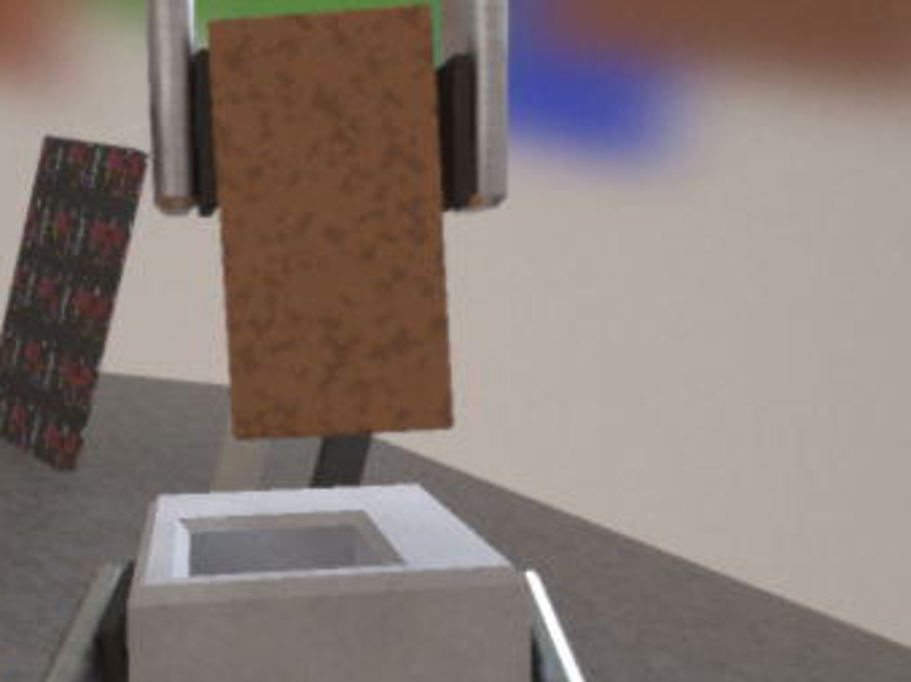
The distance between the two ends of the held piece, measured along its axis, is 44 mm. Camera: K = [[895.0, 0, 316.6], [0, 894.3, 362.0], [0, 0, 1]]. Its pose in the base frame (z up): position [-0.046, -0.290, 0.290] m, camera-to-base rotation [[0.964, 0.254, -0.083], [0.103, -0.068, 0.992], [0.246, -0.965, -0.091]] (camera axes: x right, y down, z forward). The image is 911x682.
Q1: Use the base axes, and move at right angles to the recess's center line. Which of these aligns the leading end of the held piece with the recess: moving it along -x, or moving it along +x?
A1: -x
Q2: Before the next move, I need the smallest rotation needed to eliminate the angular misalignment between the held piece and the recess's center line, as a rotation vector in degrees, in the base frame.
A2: [2, 3, 1]
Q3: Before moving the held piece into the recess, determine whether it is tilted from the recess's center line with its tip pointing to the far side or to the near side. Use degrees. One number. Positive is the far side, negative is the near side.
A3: -2.4
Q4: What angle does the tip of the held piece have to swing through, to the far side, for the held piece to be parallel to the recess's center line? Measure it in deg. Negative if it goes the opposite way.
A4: 2.4
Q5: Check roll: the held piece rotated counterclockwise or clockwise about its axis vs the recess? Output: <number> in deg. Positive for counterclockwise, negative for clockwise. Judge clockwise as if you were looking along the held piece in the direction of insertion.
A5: -10.4
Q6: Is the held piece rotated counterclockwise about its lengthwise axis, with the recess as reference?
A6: No
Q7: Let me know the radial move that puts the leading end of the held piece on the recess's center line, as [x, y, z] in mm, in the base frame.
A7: [-9.0, 9.5, -2.3]
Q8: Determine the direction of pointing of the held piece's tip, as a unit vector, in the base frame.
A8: [0.31, -0.03, -0.95]
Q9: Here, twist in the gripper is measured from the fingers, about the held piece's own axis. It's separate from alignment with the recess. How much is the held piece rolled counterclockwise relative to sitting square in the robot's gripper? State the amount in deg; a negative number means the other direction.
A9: -12.3
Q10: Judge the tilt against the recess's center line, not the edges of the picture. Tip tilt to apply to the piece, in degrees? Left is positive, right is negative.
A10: +2.5°
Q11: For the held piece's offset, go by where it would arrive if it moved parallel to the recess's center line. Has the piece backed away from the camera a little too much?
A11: No
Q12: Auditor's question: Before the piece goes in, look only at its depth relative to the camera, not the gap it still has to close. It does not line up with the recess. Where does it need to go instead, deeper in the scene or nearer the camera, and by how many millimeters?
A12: Deeper in the scene, 10 mm
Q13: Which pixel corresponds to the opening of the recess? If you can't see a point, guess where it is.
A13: [280, 539]
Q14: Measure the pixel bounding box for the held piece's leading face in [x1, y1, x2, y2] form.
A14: [238, 410, 449, 440]
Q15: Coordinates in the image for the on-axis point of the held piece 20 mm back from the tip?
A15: [335, 252]
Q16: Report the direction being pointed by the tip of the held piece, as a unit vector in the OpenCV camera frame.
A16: [0.06, 1.00, 0.03]
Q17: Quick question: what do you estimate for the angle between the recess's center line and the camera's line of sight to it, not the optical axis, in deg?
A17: 74.5
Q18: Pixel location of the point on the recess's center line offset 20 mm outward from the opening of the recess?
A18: [277, 386]
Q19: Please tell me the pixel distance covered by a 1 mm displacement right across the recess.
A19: 7.7
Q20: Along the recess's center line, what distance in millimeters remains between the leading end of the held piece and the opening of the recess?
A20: 17 mm
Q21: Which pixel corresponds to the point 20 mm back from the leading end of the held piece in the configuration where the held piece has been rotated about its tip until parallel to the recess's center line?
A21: [342, 252]
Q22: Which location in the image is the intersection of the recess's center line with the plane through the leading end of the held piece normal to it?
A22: [278, 413]
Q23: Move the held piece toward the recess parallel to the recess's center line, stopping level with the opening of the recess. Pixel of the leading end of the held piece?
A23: [346, 562]
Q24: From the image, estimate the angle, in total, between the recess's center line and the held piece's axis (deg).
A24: 3.5
